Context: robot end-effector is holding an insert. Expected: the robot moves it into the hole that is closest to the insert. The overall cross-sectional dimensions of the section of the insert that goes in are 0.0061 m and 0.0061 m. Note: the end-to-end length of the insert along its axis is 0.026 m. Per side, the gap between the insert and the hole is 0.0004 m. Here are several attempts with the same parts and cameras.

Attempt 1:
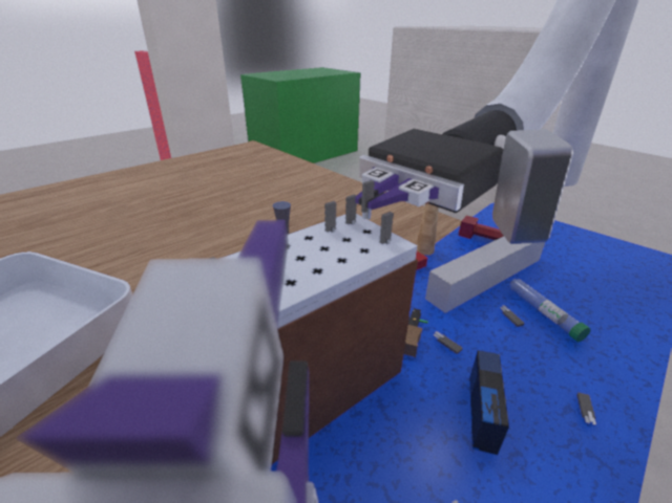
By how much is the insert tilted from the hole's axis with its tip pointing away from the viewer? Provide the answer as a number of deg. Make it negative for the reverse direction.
0
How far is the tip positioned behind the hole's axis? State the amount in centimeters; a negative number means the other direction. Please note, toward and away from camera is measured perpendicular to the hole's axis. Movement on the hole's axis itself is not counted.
0.37
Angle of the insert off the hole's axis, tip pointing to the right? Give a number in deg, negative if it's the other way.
0
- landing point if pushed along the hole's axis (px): (365, 229)
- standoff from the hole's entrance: 0.89 cm

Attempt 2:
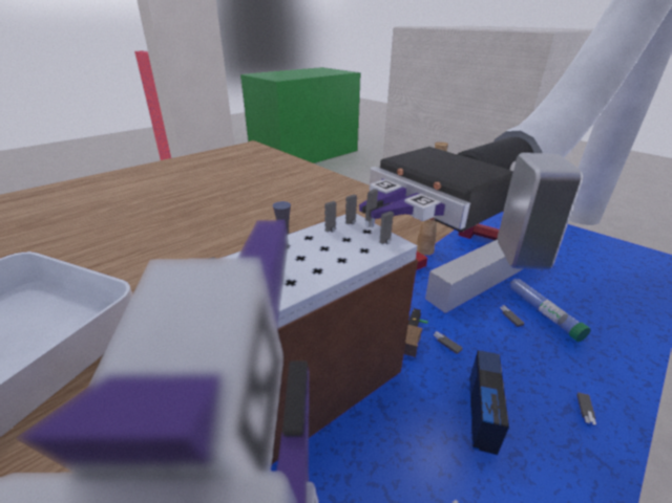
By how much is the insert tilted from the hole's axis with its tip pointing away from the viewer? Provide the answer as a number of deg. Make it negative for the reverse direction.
2
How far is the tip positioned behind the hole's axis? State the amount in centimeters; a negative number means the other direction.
-0.04
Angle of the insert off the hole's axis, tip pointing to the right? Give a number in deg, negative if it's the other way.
-2
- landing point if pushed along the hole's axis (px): (369, 232)
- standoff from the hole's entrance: 0.49 cm

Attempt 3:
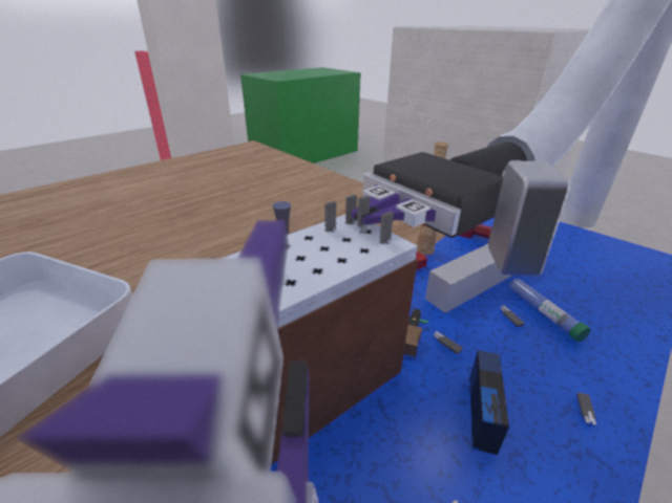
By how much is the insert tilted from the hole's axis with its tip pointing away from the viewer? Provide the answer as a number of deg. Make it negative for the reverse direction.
0
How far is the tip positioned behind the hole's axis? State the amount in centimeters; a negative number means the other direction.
-0.13
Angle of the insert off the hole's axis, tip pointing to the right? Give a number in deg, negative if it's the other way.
0
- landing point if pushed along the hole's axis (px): (362, 232)
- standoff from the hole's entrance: 0.01 cm

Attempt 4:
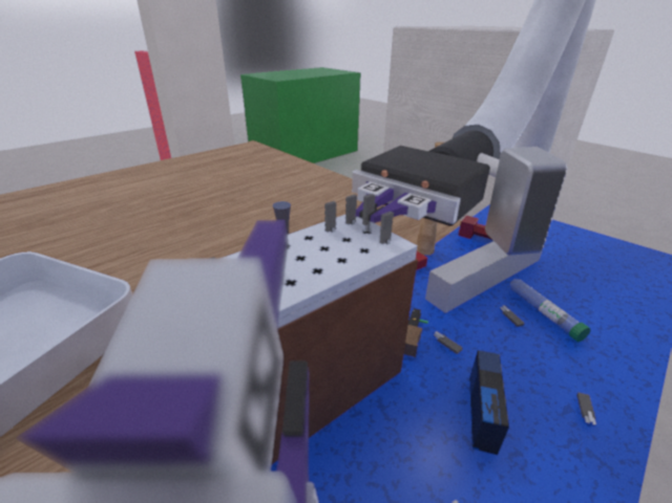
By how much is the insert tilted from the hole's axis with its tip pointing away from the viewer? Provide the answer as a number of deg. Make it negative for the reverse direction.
0
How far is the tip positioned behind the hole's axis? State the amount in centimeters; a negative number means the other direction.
-0.03
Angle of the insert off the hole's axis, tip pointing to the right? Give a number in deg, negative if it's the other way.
0
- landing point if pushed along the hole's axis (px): (367, 231)
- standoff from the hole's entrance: 0.13 cm

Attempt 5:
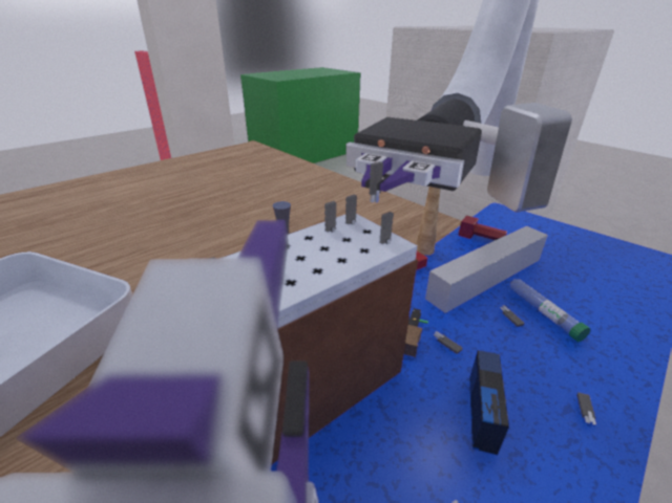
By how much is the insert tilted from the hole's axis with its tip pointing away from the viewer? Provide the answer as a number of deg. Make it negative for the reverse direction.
0
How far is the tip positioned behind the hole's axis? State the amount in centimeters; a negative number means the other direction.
0.26
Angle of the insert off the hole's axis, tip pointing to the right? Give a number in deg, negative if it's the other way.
0
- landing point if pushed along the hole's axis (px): (372, 230)
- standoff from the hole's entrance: 2.22 cm
